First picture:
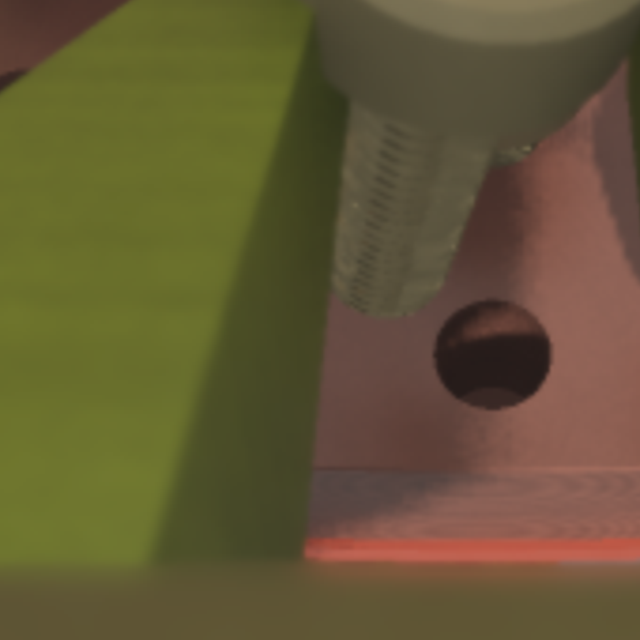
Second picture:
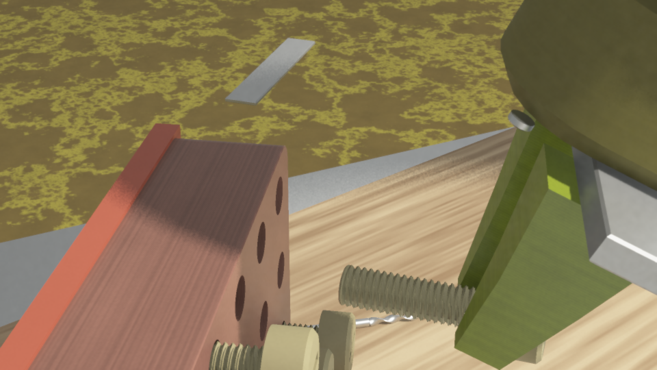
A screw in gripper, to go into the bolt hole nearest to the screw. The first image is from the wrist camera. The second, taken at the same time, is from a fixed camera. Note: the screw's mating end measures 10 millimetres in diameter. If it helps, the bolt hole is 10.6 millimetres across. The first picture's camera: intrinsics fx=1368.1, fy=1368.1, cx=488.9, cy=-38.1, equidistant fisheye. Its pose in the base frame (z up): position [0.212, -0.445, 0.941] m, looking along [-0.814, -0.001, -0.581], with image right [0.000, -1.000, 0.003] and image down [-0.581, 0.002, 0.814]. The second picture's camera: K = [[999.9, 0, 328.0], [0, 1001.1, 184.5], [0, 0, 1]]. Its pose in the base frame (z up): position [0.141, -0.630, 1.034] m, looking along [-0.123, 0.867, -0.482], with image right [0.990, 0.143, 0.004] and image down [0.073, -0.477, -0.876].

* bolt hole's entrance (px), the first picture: [492, 354]
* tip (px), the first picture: [383, 259]
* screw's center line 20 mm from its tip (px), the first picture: [416, 135]
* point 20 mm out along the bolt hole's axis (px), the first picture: [493, 269]
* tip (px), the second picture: [344, 284]
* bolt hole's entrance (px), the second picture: [240, 298]
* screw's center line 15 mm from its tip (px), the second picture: [406, 296]
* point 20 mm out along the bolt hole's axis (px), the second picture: [326, 305]
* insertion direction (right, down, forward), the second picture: [-0.99, -0.07, 0.12]
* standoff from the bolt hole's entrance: 23 mm
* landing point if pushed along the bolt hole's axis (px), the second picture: [247, 276]
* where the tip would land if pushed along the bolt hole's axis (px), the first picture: [401, 359]
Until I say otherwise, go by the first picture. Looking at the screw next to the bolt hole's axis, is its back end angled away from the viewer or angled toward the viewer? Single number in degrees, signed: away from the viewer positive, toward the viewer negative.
-1
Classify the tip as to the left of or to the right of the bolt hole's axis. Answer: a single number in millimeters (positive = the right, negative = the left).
-8
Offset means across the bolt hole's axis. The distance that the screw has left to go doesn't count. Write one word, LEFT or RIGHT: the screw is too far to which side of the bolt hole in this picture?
LEFT
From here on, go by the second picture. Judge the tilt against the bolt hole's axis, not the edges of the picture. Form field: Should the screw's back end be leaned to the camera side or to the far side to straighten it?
The back end should be leaned 8° to the far side.
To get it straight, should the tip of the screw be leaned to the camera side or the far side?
Lean it 8° to the camera side.
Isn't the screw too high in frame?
Yes
